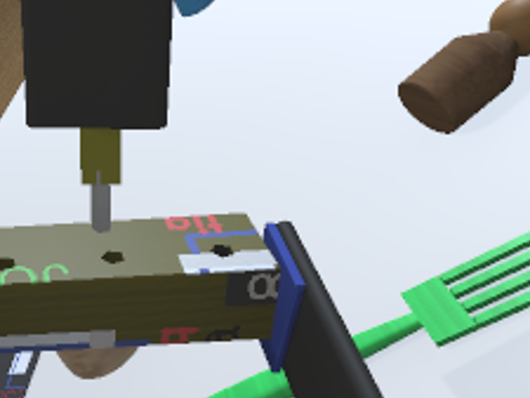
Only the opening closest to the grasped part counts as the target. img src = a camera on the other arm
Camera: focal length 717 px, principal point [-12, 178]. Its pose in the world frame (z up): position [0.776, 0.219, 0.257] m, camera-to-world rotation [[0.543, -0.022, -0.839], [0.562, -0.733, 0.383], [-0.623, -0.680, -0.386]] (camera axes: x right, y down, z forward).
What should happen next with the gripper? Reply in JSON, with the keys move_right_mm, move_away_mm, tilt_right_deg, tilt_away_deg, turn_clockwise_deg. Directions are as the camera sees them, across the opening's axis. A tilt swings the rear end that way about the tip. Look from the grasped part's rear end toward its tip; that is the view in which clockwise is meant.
{"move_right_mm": 2.2, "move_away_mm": -6.3, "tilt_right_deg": 1, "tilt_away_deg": 0, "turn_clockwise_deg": -10}

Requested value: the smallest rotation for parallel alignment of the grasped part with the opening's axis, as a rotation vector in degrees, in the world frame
[0, 1, 0]

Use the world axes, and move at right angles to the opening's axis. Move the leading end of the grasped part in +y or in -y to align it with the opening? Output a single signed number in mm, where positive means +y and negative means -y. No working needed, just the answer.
-3.7

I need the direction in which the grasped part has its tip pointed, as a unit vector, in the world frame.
[-0.36, -0.43, -0.83]

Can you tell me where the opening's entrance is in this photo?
[113, 257]

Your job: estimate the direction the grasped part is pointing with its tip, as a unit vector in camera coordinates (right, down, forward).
[0.08, 0.88, 0.46]

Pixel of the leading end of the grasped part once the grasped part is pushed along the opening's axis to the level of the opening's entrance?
[101, 238]
